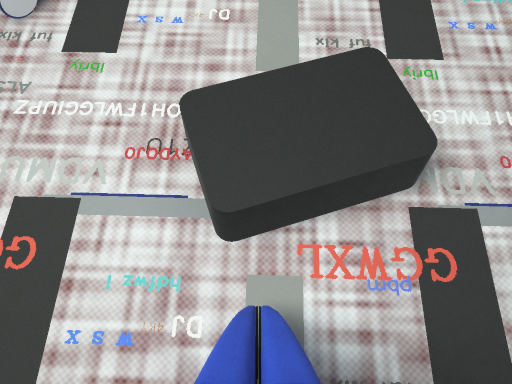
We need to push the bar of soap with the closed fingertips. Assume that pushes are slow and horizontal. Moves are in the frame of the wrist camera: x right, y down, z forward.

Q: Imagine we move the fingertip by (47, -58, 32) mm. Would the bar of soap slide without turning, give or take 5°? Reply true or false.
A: false

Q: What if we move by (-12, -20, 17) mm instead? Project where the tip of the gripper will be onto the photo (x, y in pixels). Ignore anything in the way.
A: (226, 262)

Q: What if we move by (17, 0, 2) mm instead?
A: (308, 328)
